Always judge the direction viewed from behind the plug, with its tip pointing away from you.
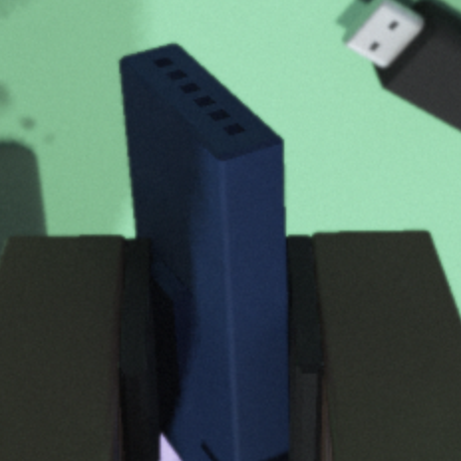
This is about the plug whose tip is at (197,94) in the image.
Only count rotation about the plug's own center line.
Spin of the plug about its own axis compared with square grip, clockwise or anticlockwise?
Clockwise
